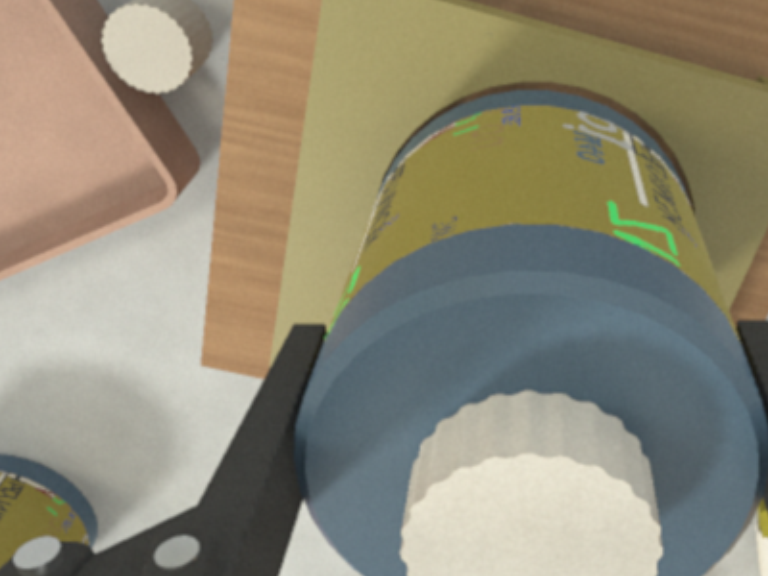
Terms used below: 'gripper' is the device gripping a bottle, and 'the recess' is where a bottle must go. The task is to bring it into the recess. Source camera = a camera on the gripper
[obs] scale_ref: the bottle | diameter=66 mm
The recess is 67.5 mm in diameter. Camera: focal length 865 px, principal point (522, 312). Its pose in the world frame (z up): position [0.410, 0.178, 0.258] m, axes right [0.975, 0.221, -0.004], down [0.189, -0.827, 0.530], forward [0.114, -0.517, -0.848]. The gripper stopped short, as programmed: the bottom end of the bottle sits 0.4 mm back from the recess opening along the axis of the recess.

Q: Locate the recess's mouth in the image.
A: (534, 240)
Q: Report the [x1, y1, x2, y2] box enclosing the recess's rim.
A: [373, 83, 695, 369]
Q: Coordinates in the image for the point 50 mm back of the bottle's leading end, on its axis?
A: (531, 384)
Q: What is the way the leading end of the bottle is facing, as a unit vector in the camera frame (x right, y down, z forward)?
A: [0.01, -0.53, 0.85]
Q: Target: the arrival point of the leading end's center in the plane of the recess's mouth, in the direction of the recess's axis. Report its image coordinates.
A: (531, 240)
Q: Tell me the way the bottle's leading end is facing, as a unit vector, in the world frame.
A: [0.01, 0.00, -1.00]
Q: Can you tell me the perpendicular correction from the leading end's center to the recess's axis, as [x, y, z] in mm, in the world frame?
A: [0.5, 0.2, 0.0]
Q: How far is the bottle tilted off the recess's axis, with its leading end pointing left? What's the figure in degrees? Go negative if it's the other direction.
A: 0
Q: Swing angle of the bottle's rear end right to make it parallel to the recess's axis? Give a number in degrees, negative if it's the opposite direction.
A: 0
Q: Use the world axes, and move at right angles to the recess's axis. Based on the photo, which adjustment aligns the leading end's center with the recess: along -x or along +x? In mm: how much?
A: +x, 0.5 mm
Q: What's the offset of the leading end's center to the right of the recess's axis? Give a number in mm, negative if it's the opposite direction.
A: -0.5
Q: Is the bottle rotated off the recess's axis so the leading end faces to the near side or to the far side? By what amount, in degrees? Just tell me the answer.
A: 0°
